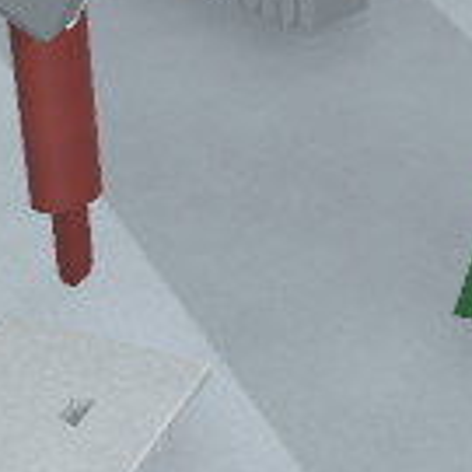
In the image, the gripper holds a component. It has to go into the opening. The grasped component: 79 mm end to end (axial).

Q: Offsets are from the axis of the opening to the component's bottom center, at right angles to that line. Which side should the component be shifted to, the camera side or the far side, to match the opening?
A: The camera side, 1.4 mm.
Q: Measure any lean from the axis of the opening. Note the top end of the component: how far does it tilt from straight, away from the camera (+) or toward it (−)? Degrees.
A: 10°
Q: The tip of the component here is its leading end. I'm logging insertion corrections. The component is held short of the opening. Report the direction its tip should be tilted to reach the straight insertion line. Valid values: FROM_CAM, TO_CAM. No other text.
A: FROM_CAM
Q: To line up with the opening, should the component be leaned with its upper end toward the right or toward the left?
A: Its upper end should be leaned toward the right.
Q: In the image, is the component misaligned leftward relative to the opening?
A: No
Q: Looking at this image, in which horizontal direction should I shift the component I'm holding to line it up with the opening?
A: To the left.
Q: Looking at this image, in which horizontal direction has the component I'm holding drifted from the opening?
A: To the right.
